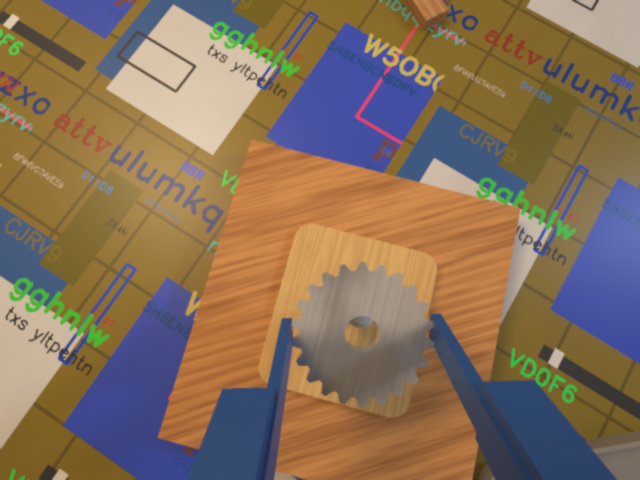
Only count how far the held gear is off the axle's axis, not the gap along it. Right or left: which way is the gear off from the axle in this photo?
It's off to the left.
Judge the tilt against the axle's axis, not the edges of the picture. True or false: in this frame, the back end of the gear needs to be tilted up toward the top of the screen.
True
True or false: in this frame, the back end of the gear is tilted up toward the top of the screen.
False
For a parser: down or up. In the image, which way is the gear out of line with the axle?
down
